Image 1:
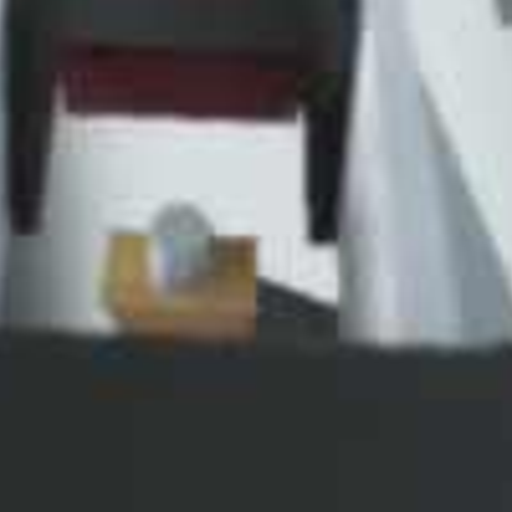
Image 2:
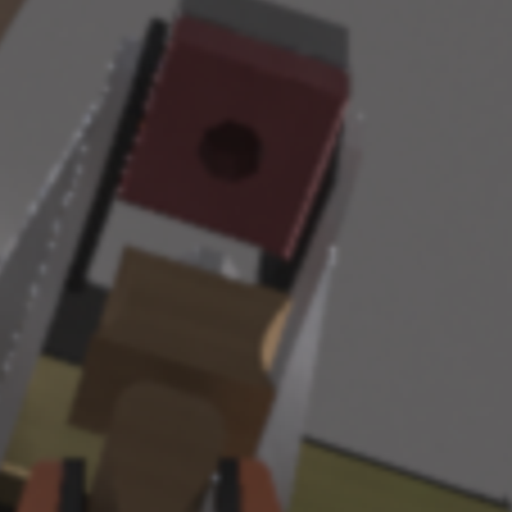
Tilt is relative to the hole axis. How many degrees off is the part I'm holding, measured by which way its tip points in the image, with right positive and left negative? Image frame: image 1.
-2.7°
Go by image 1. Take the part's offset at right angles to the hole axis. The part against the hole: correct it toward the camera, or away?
away
